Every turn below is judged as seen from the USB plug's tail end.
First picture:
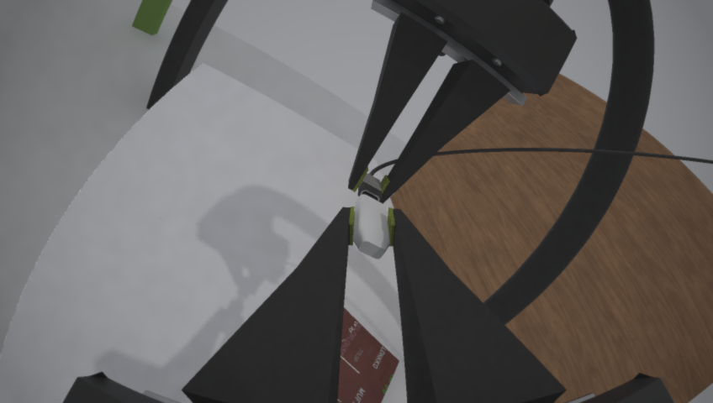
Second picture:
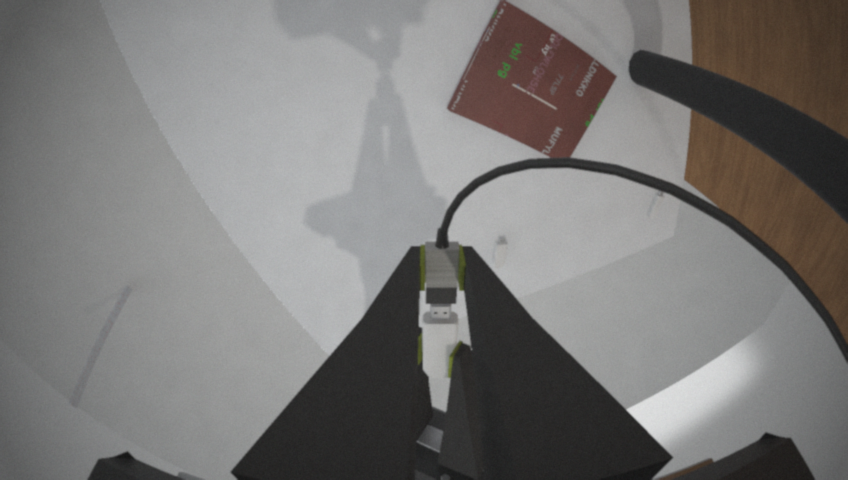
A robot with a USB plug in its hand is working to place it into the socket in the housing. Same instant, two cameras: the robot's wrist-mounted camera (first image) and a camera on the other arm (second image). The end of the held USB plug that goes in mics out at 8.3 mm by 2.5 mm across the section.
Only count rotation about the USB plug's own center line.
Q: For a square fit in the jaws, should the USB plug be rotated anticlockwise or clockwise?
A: Anticlockwise
